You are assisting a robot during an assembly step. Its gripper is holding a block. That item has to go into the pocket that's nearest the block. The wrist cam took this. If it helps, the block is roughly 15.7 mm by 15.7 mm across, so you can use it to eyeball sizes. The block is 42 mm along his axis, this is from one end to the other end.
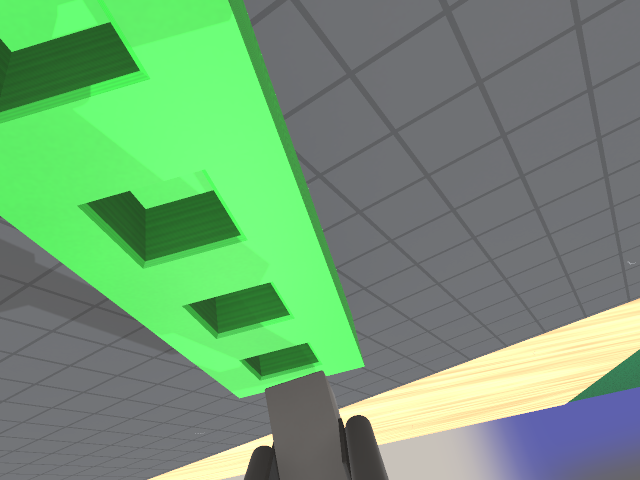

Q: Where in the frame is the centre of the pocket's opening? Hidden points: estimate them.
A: (283, 362)

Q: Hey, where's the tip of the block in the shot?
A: (300, 390)

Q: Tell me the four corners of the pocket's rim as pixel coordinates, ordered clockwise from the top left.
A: (242, 360), (306, 343), (319, 364), (261, 379)

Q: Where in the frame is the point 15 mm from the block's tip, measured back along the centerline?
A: (313, 446)

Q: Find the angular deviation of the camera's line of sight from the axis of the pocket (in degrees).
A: 70

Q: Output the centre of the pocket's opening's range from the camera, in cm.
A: 13.4 cm

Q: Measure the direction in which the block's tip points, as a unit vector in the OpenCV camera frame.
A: [-0.23, -0.72, 0.66]

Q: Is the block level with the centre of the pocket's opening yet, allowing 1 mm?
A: No

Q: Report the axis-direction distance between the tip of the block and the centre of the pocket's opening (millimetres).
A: 6.6

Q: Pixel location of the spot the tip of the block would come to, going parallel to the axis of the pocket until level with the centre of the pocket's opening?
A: (296, 366)

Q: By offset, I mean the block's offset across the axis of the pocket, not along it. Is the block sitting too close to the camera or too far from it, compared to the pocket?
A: Too far

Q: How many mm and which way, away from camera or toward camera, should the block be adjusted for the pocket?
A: 4.9 mm toward the camera.

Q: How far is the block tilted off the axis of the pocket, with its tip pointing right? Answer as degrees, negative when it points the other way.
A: -3

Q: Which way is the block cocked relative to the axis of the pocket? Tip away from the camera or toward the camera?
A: Away

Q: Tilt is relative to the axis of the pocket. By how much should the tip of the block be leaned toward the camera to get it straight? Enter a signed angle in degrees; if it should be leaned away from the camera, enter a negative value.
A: 8°

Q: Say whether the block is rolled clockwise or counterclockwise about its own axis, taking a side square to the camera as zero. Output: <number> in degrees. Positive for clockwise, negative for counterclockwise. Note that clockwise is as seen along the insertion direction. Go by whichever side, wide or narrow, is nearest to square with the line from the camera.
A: -8

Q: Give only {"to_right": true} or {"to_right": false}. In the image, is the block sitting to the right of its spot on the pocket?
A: {"to_right": true}

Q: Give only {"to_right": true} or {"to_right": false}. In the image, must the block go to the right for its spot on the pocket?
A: {"to_right": false}
